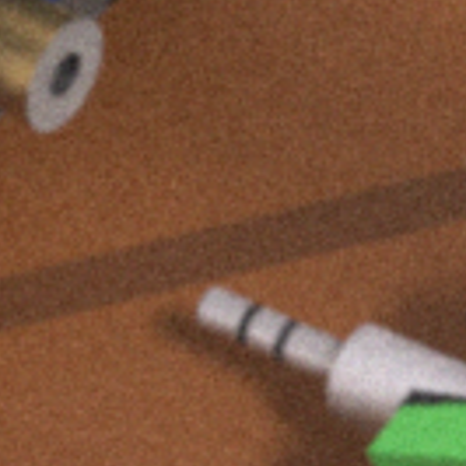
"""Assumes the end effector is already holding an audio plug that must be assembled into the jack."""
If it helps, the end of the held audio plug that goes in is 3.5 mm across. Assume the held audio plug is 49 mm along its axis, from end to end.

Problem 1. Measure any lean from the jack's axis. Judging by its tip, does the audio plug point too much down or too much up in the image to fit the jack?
down
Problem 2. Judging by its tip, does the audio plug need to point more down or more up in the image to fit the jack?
up
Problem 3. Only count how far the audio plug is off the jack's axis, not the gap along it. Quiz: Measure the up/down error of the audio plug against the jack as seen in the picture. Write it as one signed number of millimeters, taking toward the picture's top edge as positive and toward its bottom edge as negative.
-11 mm
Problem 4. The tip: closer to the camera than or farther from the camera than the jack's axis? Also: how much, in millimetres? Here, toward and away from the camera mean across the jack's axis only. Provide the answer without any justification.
farther, 19 mm
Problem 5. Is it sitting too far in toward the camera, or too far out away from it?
Too far out away from it
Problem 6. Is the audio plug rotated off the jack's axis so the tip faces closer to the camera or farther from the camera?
farther
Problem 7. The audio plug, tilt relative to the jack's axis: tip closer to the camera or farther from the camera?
farther
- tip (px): x=204, y=304
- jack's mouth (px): x=64, y=75
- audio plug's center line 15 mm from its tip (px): x=363, y=374
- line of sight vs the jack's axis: 63°
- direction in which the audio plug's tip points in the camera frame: [-0.82, -0.36, 0.44]
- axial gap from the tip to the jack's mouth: 11 mm
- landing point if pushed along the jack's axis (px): x=94, y=245
